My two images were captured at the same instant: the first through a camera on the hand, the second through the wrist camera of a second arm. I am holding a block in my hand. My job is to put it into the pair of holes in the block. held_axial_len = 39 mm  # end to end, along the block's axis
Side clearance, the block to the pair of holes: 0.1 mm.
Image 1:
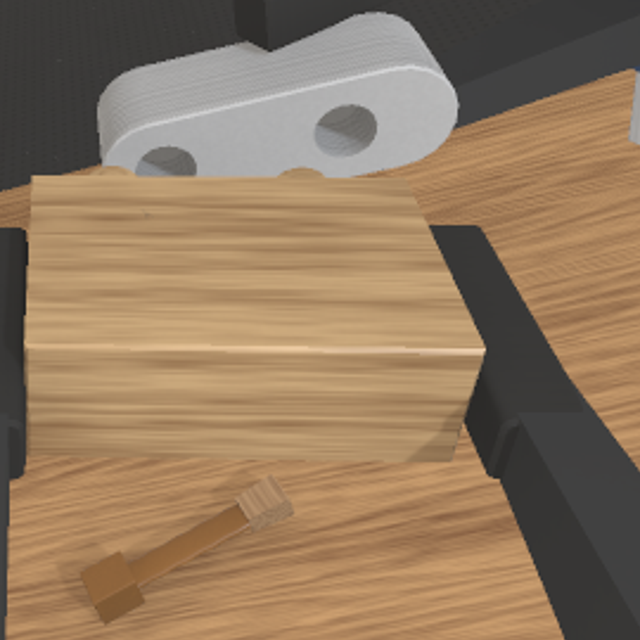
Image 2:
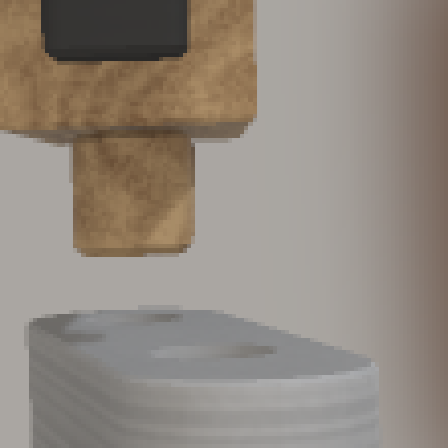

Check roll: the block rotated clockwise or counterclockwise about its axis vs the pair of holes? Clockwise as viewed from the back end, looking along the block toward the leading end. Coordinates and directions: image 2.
Clockwise
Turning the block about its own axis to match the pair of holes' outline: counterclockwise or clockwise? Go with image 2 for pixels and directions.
Counterclockwise
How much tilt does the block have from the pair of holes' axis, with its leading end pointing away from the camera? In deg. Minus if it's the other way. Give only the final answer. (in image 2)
-1
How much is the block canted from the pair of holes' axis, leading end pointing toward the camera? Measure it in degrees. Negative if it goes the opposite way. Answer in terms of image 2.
1
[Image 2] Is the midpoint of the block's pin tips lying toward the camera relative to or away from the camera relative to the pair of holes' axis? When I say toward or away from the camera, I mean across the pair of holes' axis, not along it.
Away
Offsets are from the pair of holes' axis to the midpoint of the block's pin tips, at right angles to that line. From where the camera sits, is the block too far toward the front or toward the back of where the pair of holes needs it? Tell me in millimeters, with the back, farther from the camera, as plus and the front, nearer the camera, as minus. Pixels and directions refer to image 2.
+7.7 mm
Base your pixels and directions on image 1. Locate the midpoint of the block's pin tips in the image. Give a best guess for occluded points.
(204, 189)
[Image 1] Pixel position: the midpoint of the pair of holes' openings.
(254, 151)
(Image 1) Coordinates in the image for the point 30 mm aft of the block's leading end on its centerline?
(234, 345)
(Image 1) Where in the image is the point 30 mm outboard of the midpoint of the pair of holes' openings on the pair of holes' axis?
(300, 297)
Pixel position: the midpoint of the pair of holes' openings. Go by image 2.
(167, 333)
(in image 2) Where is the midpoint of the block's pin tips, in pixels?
(140, 247)
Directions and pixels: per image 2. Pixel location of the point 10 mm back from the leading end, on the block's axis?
(137, 118)
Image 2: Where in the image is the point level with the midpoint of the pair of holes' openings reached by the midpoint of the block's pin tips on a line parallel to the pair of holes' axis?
(142, 323)
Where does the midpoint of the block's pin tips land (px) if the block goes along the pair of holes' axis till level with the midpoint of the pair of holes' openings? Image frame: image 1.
(198, 164)
